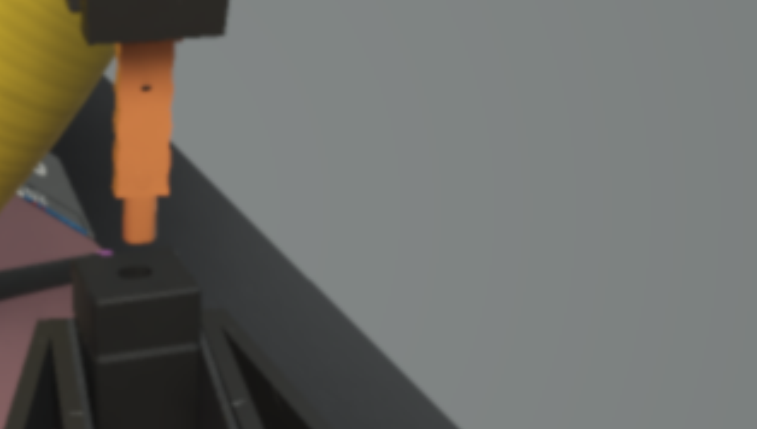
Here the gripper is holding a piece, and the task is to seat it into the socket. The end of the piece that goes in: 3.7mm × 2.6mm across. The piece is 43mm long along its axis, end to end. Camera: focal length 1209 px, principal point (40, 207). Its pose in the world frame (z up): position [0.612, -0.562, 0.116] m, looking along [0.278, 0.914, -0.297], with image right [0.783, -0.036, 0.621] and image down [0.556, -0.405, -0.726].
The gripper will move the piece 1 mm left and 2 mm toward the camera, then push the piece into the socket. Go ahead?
Not yet. That move goes the wrong way. Tilt the piece's tail end 5° away from the camera, pivoting on its tip. Roll it 5° counterclockwise, as seen from its tail end. Move the piece 1 mm left and 2 mm away from the camera. Then guide it straight in.
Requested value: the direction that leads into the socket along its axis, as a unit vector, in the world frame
[0.65, 0.00, -0.76]
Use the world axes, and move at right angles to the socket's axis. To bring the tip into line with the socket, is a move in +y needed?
Yes
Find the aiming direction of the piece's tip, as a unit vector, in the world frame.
[0.63, 0.09, -0.77]
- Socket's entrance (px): (134, 272)
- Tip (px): (138, 237)
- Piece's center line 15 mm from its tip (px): (142, 119)
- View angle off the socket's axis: 63°
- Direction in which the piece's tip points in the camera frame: [0.01, 0.87, 0.49]
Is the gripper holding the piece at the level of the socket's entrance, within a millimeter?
No
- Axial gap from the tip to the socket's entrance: 5 mm
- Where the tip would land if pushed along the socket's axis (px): (139, 278)
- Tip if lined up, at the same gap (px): (134, 231)
